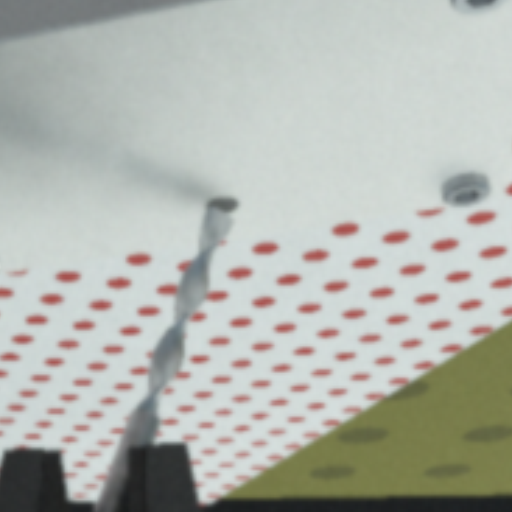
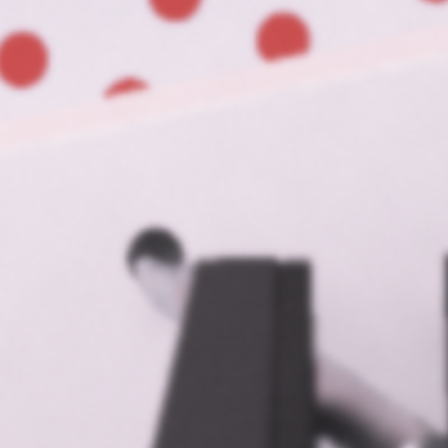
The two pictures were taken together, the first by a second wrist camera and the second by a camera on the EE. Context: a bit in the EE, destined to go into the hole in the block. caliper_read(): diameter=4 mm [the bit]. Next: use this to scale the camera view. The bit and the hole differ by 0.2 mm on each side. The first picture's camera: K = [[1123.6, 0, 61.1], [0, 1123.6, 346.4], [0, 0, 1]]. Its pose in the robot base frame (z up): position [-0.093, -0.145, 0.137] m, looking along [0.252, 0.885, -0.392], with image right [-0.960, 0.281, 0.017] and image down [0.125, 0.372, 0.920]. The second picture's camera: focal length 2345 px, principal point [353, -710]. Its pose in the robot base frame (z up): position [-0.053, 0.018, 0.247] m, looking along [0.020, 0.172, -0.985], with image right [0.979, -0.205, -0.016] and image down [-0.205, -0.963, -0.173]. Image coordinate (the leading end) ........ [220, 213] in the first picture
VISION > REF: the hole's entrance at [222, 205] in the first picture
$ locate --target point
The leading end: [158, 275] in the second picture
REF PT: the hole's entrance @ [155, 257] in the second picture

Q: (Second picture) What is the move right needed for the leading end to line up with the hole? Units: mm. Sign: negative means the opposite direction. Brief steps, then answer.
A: Leading end at [158, 275], hole at [155, 257]
Gap along the axis ≈ 1.7 mm
Pushed straight in, it lands at [160, 269]
Its miss has a component of 5.5 px right
Scale that way ≈ 13.49 px/mm
Offset = 5.5 / 13.49 = 0.4 mm
Final answer: -0.4

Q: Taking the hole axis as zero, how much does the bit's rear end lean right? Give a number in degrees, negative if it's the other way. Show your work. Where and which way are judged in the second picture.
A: Leading end at [158, 275]
30 mm back along its center line: [295, 375]
If it were straight, that would be at [110, 393]
The difference has a component of 182.8 px right
At about 16.34 px/mm, that's 182.8 / 16.34 = 11.2 mm
Its rear end leans asin(11.2 / 30) = 22° that way, so its leading end points left
Final answer: 22

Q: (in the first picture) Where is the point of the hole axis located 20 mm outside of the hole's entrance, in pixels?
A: [234, 348]

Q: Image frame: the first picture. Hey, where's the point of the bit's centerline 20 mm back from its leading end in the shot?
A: [170, 351]

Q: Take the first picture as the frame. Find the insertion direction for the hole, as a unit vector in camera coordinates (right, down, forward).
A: [-0.02, -0.92, 0.39]

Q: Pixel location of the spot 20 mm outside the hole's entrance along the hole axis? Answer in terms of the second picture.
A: [125, 328]

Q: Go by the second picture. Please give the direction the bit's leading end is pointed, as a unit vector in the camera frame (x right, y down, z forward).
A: [-0.36, 0.18, 0.92]

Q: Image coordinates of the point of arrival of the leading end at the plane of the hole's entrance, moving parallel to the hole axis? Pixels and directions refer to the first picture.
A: [219, 202]

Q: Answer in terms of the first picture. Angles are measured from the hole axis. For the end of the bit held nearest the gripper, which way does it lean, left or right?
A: left

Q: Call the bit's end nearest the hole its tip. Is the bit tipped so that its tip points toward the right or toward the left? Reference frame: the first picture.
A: Its tip points toward the right.
